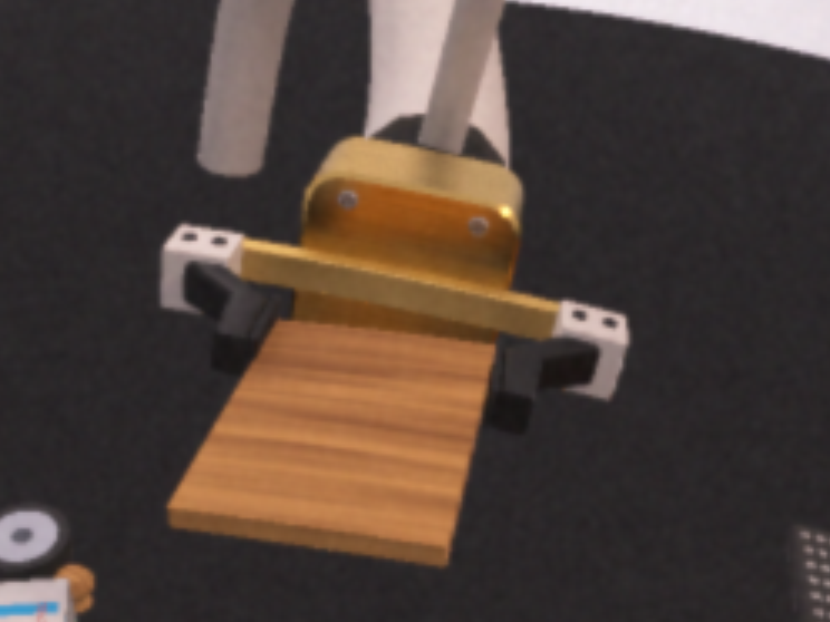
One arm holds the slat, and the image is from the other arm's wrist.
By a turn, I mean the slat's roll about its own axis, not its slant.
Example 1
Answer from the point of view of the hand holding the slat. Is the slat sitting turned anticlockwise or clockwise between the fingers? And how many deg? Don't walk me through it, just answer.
8° clockwise

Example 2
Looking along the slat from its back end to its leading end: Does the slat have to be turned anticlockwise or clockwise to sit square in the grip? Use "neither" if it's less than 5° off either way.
anticlockwise
